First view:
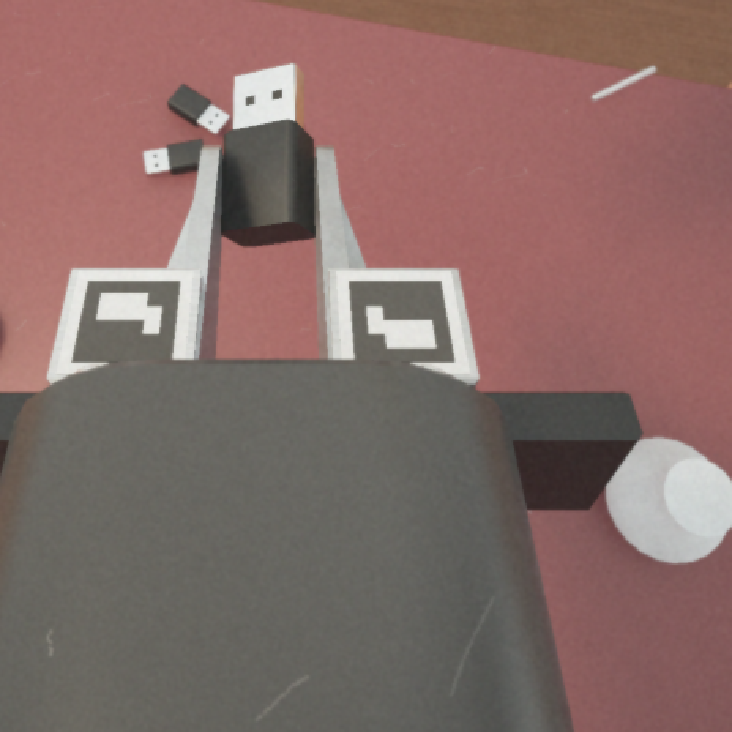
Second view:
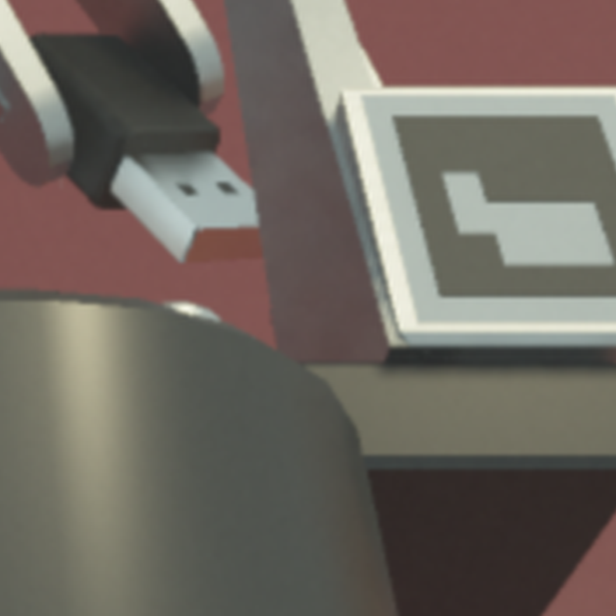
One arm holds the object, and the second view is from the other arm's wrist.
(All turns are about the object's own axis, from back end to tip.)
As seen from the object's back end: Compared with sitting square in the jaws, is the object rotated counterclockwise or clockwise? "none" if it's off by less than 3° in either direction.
Counterclockwise
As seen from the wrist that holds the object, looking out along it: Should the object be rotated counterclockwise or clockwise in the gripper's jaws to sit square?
Clockwise
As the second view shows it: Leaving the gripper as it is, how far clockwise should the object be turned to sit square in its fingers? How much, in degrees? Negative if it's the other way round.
-25
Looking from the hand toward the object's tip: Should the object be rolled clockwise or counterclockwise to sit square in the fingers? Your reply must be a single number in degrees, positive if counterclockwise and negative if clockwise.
-25
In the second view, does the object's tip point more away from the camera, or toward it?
Toward
